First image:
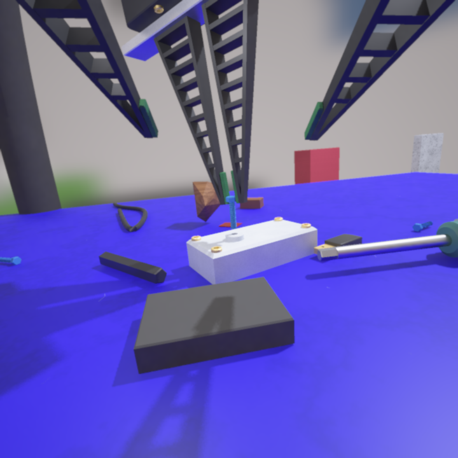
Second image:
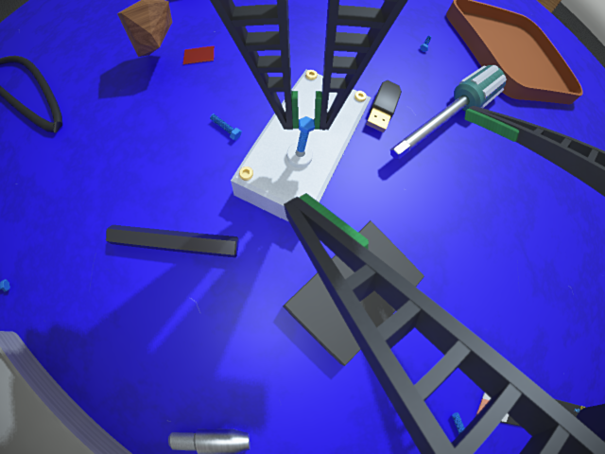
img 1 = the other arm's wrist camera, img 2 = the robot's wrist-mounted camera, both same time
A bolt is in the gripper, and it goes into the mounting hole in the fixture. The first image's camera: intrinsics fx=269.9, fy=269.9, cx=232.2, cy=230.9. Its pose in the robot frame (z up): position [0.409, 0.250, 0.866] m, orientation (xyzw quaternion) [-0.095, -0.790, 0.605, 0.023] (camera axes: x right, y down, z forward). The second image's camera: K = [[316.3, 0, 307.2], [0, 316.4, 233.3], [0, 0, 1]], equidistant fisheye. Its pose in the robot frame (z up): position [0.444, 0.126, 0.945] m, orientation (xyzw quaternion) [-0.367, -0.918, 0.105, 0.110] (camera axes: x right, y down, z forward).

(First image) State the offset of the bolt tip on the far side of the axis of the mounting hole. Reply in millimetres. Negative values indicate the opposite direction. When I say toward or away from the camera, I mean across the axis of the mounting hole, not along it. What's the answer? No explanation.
0.0
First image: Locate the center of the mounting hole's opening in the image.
(234, 233)
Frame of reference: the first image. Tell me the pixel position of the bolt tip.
(233, 228)
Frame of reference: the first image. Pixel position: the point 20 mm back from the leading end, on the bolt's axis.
(231, 198)
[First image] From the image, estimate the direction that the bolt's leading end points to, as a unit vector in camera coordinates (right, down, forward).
[0.07, 0.96, 0.27]
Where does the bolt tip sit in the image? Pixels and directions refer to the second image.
(300, 148)
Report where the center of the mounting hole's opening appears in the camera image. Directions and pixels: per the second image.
(300, 152)
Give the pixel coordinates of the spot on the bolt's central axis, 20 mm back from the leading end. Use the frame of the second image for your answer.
(306, 123)
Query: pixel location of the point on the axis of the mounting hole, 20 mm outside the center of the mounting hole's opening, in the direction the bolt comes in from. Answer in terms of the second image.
(305, 128)
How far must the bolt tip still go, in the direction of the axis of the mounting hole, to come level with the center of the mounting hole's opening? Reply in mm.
3.7 mm
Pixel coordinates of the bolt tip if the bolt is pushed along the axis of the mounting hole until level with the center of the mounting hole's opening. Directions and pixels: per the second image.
(300, 152)
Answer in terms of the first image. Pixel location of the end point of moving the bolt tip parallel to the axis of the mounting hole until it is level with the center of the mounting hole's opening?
(234, 233)
